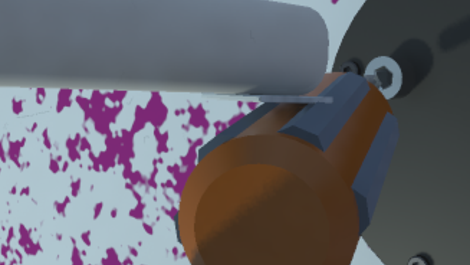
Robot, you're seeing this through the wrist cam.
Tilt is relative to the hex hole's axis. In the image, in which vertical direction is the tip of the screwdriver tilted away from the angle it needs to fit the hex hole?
Up

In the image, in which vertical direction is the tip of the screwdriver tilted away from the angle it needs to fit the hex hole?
Up

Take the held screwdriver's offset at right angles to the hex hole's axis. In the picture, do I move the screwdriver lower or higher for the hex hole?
Move it higher in the picture.

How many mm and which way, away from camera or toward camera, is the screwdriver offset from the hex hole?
2.0 mm toward the camera.

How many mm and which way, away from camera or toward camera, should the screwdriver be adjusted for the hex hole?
2.0 mm away from the camera.

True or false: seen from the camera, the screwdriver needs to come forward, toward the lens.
False

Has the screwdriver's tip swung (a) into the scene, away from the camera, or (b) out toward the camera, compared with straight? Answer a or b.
a
